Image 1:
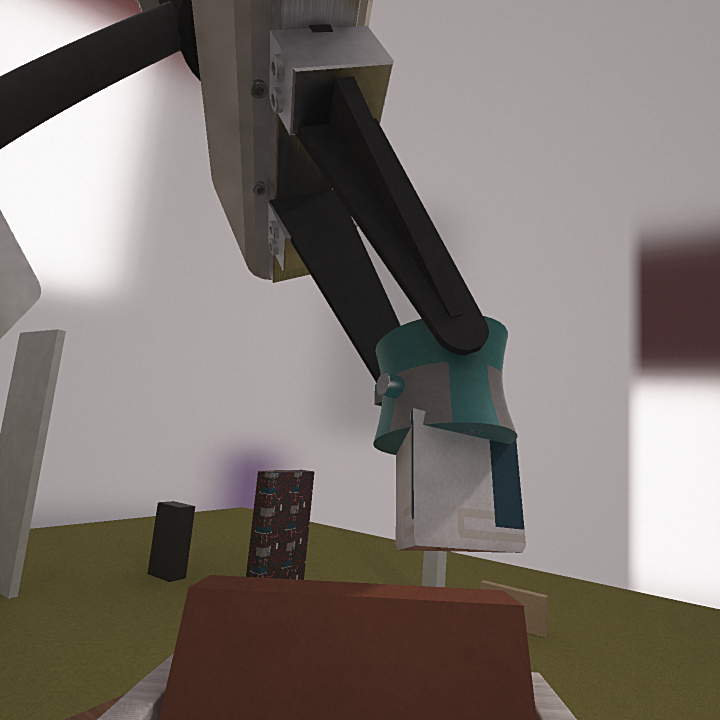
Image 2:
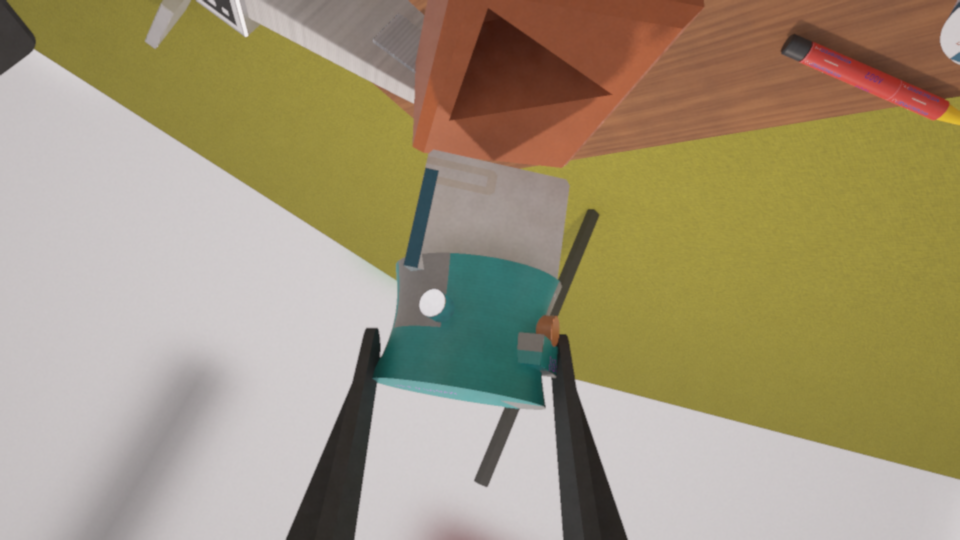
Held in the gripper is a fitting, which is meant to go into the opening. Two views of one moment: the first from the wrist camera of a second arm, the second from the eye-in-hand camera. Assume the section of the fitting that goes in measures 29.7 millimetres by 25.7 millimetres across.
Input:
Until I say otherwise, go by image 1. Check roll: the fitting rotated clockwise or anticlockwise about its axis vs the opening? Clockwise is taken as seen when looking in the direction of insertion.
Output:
Anticlockwise
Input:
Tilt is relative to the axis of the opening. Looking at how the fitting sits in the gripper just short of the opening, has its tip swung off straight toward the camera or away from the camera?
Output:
Its tip has swung 10° away from the camera.
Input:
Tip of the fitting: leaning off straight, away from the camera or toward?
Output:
Away
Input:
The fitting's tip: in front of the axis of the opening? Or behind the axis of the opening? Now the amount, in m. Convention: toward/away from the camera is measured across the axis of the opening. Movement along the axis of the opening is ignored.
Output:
0.0021 m behind
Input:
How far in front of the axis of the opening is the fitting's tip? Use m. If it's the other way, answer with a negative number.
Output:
-0.0021
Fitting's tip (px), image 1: (444, 549)
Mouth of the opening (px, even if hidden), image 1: (325, 591)
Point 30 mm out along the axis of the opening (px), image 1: (337, 448)
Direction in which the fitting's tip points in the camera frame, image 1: [-0.04, 0.92, -0.39]
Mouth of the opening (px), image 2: (516, 80)
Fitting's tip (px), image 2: (493, 181)
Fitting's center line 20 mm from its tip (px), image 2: (478, 266)
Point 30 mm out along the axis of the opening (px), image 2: (519, 236)
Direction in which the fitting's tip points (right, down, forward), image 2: [0.17, -0.94, 0.31]
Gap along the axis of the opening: 0.0093 m
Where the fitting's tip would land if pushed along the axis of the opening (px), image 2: (493, 143)
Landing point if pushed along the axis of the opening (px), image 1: (446, 599)
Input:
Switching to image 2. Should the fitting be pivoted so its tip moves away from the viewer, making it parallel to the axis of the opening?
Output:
No
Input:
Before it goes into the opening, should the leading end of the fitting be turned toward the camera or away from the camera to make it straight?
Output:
toward
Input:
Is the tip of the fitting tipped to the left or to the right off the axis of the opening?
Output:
Right
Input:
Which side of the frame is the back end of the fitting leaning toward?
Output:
Left
